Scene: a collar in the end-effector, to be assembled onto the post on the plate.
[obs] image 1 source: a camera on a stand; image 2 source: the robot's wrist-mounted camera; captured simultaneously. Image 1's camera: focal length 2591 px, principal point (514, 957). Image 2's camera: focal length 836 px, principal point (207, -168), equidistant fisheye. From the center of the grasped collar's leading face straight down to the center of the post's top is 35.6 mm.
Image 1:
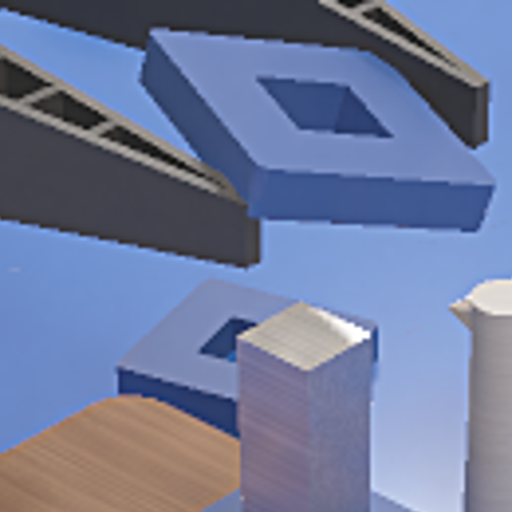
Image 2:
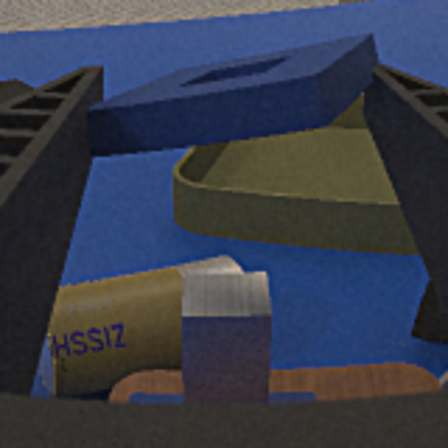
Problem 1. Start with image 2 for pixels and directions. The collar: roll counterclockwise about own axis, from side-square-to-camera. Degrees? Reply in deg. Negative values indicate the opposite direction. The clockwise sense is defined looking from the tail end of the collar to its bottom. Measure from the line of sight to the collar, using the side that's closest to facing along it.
-23
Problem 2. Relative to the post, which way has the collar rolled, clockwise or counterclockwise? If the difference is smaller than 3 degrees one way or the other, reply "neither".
clockwise
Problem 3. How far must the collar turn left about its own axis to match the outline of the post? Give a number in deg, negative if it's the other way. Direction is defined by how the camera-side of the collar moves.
-22
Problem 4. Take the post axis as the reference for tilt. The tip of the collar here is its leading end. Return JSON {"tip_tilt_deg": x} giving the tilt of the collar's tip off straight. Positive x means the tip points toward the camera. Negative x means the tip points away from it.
{"tip_tilt_deg": 10}
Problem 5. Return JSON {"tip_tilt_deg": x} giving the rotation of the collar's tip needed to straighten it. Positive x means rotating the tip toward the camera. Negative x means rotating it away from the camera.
{"tip_tilt_deg": -10}
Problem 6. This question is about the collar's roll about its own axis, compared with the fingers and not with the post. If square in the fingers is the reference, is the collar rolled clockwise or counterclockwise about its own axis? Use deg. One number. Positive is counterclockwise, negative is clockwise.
-23
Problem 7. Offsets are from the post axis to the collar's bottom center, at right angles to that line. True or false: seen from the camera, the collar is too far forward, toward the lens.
False
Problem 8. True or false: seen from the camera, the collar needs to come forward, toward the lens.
True
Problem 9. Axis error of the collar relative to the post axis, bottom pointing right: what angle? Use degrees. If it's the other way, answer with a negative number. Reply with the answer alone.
13
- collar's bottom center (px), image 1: (309, 155)
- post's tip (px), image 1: (304, 335)
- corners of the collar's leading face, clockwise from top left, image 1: (133, 77), (366, 99), (484, 233), (245, 219)
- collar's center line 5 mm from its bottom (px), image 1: (318, 126)
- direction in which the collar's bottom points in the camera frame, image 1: [-0.32, 0.72, 0.61]
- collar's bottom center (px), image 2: (246, 115)
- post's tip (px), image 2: (225, 293)
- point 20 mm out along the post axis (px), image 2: (226, 202)
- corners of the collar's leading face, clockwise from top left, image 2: (86, 158), (189, 105), (383, 72), (328, 127)
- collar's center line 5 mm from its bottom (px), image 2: (240, 89)
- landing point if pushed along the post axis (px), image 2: (244, 280)
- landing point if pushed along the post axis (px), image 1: (310, 353)
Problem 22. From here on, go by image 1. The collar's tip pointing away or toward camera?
toward
